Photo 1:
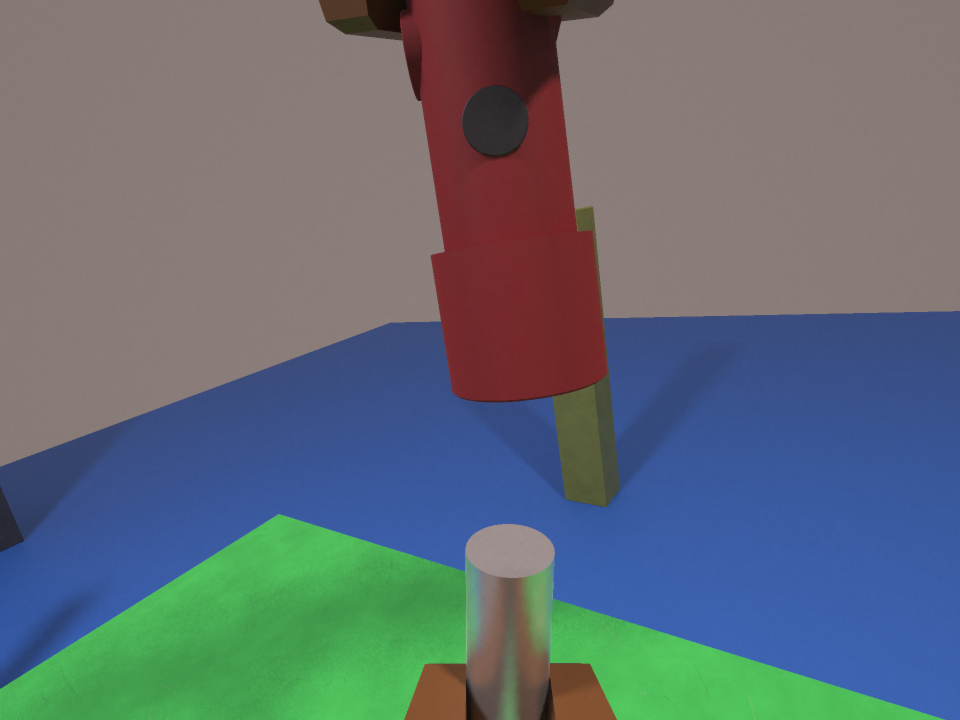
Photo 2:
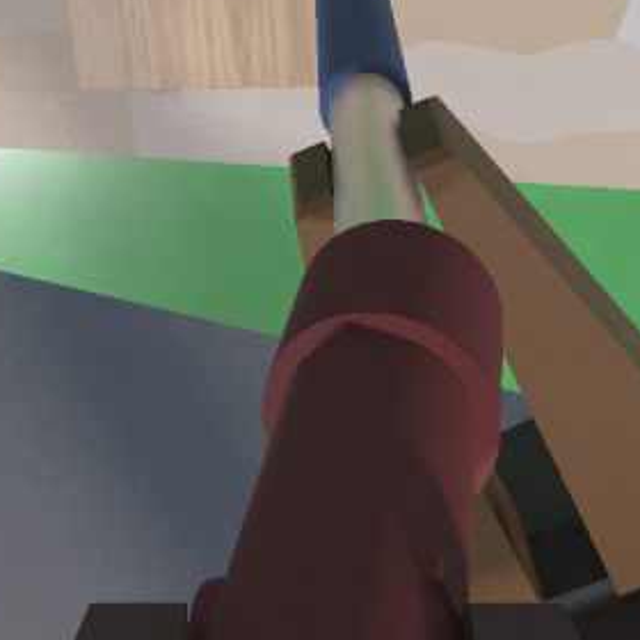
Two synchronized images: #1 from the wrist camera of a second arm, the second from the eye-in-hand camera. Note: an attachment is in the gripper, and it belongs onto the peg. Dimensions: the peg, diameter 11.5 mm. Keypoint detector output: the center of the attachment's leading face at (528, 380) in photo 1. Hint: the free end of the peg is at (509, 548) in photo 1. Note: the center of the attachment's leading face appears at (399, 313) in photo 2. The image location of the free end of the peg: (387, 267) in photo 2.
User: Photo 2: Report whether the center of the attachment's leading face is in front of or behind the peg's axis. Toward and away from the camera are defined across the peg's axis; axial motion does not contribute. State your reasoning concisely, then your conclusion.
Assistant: Photo 2: leading end at (399, 313), peg at (387, 267)
Photo 1: leading end at (528, 380), peg at (509, 548)
Let g be the gap along the axis, d the offset away from photo 2's camera, and s the offset to the right in photo 2
s ≈ 0.6 mm
In photo 2 it looks 4.4 mm out along the axis: 0.49 g + 0.87 d = 4.4
In photo 1 it looks 20.9 mm out along the axis: 0.82 g - 0.56 d - 0.12 s = 20.9
Solving: g = 21.0 mm, d = -6.8 mm
So: in front

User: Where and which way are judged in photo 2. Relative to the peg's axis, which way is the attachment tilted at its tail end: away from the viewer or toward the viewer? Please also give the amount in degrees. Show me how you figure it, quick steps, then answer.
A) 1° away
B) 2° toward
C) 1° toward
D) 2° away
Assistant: If it were straight, the attachment would be seen about 32° from end-on
It's seen about 30° from end-on
Its tail end leans 32 - 30 = 2° toward the viewer, so its leading end points away from the viewer
So: B

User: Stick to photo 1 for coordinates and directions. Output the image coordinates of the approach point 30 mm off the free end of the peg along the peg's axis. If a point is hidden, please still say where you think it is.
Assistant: (514, 321)

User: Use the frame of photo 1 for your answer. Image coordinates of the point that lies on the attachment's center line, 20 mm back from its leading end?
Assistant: (508, 225)

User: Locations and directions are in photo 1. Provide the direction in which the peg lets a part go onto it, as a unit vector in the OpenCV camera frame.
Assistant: [0.00, 0.96, 0.27]

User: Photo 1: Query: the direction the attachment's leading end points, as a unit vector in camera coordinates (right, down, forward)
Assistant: [0.15, 0.97, 0.17]

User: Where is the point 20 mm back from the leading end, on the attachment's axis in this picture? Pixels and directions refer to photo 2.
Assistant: (376, 438)

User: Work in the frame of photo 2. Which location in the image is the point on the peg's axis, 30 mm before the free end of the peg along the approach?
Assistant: (408, 433)

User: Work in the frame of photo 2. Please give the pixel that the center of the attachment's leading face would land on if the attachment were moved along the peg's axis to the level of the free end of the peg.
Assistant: (385, 214)

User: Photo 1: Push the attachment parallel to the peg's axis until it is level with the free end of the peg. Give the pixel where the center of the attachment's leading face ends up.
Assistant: (525, 521)
